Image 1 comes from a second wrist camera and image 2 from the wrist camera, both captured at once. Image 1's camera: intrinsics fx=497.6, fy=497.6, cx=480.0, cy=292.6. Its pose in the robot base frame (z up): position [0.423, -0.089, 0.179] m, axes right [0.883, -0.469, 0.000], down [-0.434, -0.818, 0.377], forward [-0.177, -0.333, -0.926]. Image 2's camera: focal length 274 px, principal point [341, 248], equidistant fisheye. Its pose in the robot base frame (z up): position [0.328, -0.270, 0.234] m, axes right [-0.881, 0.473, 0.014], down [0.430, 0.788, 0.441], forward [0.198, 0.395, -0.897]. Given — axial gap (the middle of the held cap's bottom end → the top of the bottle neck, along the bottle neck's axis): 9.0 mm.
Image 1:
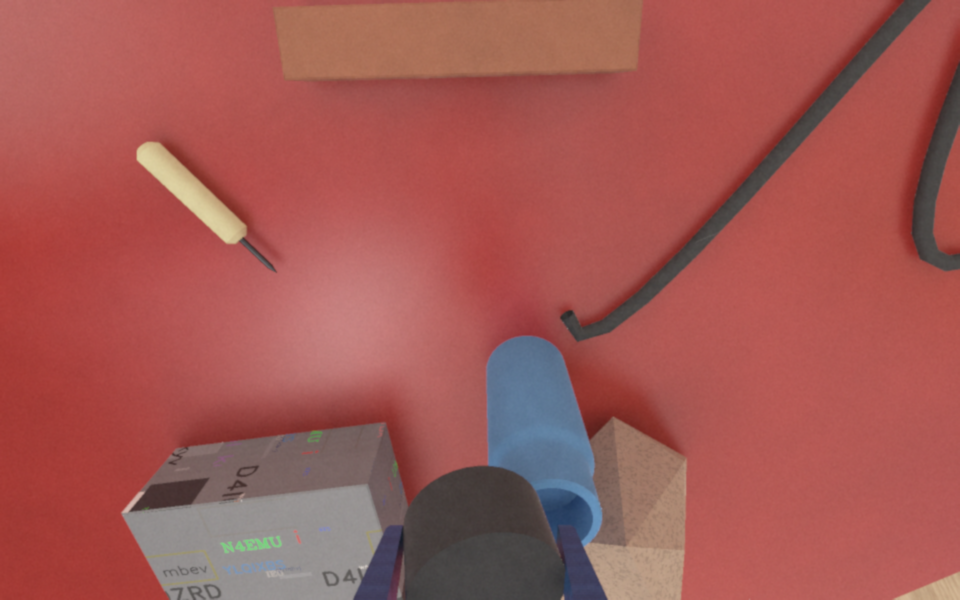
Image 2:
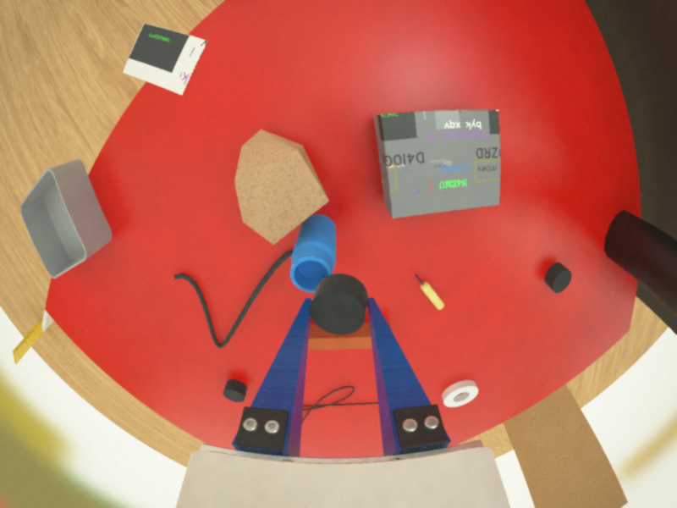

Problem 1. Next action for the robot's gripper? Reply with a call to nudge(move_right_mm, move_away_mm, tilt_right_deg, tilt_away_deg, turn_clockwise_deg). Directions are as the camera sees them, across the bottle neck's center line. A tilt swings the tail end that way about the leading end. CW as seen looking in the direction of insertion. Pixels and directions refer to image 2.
nudge(-21.3, -8.0, 10, -1, 0)

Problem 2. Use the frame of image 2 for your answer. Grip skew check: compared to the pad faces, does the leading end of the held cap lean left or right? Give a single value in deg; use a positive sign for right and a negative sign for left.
10

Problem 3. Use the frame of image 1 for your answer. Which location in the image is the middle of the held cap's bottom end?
[473, 520]

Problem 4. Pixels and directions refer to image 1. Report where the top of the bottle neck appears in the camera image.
[549, 521]

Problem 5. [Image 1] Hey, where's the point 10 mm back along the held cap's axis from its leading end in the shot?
[480, 555]

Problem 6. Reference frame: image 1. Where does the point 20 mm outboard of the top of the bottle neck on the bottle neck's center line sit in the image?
[560, 590]

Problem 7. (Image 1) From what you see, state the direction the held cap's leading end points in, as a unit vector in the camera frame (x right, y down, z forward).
[-0.17, -0.36, 0.92]

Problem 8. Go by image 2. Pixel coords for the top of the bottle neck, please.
[311, 275]

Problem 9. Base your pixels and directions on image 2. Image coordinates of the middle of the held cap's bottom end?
[342, 295]

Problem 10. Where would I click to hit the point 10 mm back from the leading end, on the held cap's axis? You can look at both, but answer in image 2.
[339, 304]

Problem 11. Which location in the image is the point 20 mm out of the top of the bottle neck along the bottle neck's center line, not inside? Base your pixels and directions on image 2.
[308, 293]

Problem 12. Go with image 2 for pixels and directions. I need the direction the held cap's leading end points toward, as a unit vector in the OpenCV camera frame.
[0.16, -0.44, 0.88]

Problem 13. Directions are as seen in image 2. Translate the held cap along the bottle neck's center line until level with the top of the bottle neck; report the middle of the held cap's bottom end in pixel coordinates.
[341, 287]

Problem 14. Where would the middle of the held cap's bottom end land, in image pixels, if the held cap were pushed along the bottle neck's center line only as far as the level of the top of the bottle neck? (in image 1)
[473, 493]

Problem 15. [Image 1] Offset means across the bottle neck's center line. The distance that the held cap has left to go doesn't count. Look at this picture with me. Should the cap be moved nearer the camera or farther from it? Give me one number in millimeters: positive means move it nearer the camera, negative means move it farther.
-11.4 mm

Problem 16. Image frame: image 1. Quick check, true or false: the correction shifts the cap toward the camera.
False
